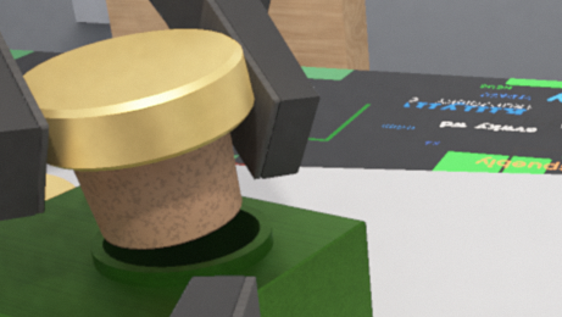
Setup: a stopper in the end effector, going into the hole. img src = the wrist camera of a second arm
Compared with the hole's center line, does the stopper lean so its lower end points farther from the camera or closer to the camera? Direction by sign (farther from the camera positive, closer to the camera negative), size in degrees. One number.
3

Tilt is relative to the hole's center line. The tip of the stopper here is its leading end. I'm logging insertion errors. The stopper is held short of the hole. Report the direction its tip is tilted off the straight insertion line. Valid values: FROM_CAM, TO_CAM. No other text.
FROM_CAM

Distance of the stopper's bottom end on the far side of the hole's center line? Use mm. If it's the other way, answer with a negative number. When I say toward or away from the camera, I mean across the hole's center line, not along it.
-1

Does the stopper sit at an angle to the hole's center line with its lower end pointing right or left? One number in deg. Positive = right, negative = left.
7
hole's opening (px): [182, 233]
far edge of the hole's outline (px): [177, 205]
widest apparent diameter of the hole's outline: 159 px
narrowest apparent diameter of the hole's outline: 60 px
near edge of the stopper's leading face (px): [177, 243]
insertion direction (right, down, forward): [0.02, 0.86, 0.51]
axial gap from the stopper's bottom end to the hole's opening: 5 mm
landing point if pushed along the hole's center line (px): [176, 235]
